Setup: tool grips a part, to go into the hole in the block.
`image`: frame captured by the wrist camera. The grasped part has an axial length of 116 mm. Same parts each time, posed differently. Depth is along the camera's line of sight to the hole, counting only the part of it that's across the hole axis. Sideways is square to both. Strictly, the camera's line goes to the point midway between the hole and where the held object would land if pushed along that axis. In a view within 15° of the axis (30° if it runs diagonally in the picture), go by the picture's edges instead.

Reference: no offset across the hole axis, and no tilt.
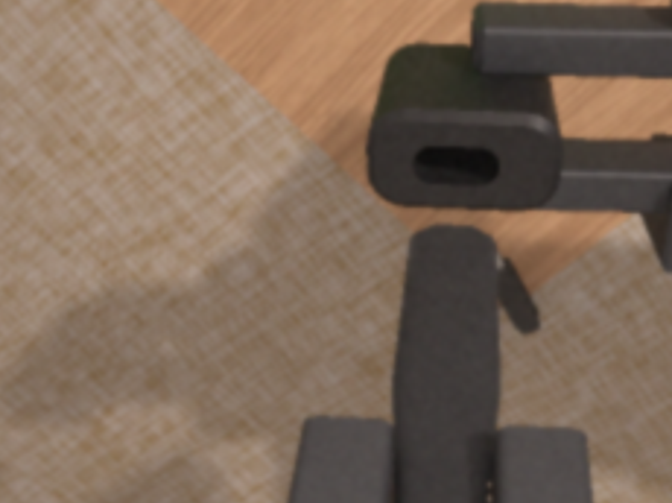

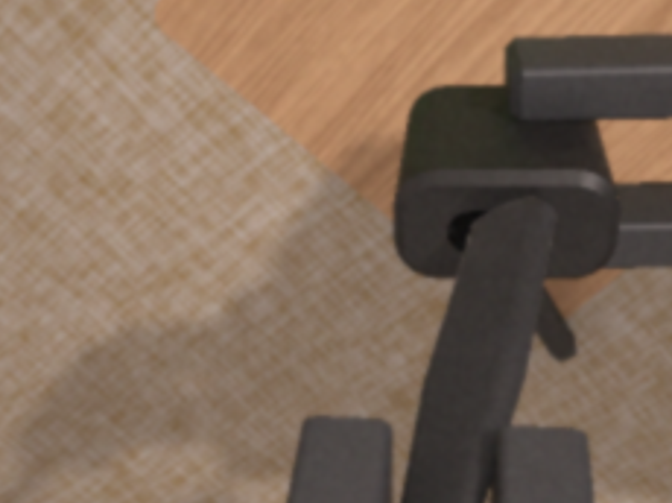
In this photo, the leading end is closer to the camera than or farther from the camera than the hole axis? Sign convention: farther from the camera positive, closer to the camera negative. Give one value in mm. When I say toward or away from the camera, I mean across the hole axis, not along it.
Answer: -4
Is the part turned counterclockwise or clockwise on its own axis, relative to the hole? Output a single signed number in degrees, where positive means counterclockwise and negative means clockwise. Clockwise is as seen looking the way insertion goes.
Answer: 25.6
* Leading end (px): (517, 209)
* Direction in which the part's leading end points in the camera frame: [0.21, -0.59, 0.78]

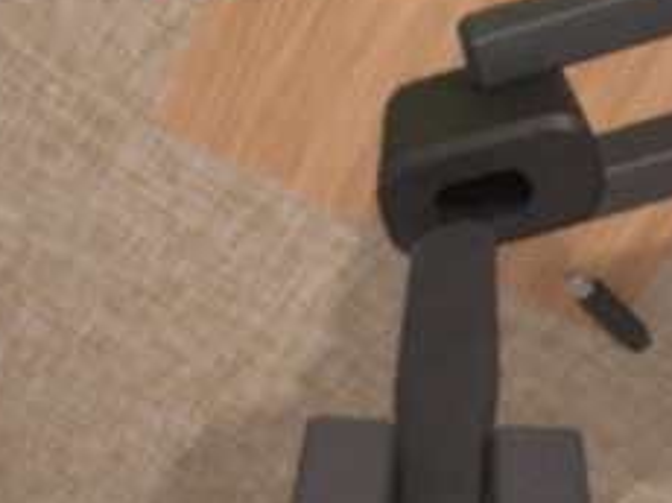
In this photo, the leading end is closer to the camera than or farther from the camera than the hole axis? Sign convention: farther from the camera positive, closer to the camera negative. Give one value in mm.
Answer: 5
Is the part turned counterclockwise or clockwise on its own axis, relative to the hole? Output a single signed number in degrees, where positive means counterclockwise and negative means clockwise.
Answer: 1.5
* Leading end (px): (453, 233)
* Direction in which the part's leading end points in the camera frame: [0.05, -0.52, 0.85]

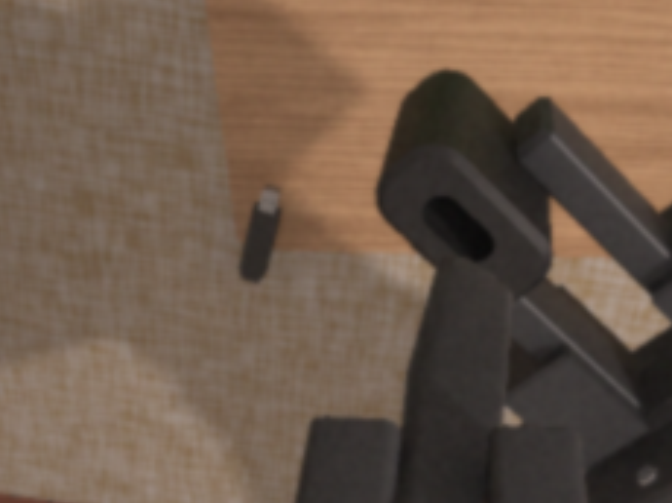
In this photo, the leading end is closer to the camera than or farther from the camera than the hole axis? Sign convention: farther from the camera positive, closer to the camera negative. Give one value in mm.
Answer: -3
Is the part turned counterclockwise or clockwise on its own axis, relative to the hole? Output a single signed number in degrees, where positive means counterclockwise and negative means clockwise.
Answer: 14.3
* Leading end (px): (475, 275)
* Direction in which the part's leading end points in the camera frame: [0.12, -0.39, 0.91]

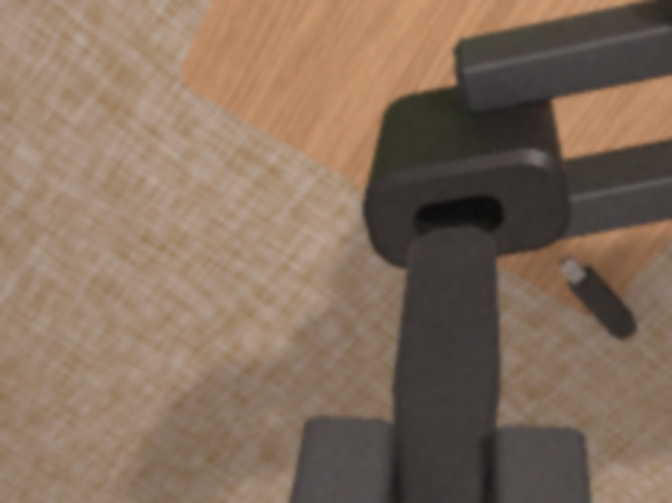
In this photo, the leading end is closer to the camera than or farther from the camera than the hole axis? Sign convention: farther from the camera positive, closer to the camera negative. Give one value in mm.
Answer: -3
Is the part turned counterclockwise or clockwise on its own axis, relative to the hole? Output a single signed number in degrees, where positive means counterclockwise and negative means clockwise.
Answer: -3.7
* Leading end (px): (453, 237)
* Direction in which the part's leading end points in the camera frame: [0.05, -0.51, 0.86]

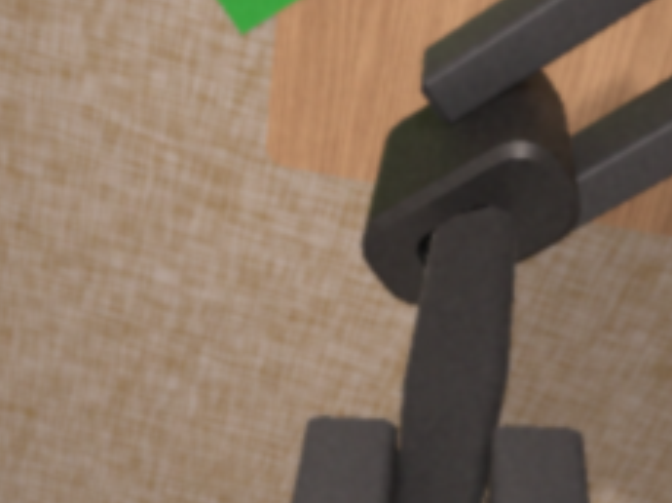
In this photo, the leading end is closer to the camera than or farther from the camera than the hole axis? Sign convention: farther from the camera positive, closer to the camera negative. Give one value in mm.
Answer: -4
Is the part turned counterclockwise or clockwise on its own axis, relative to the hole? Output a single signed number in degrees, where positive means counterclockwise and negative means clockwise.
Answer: -13.6
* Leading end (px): (476, 219)
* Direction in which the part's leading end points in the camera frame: [0.11, -0.56, 0.82]

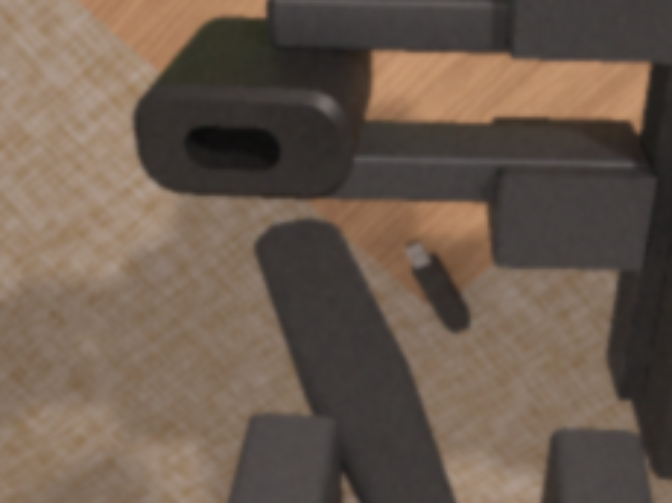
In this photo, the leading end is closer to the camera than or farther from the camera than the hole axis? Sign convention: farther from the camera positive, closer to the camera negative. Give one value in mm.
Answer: 2
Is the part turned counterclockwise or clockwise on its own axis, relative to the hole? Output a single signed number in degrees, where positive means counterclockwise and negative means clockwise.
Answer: 3.2
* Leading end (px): (292, 229)
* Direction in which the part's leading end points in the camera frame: [-0.31, -0.52, 0.79]

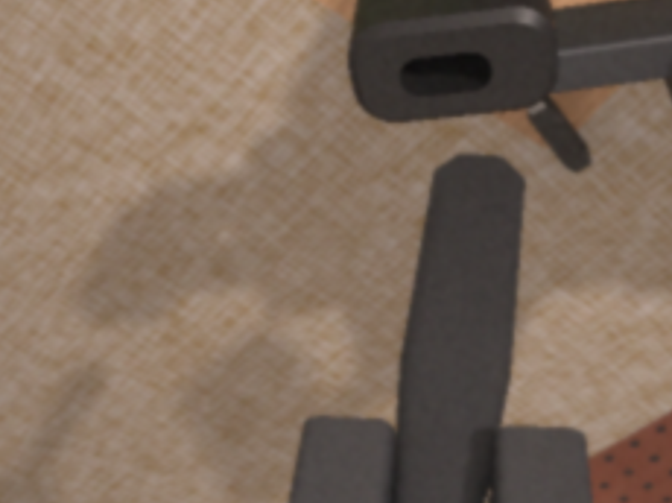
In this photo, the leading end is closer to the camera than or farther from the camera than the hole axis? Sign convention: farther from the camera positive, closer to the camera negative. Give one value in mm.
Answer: -1
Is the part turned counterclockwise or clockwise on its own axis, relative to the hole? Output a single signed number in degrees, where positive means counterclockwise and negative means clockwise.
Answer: -9.0
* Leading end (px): (481, 162)
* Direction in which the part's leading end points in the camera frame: [0.12, -0.72, 0.68]
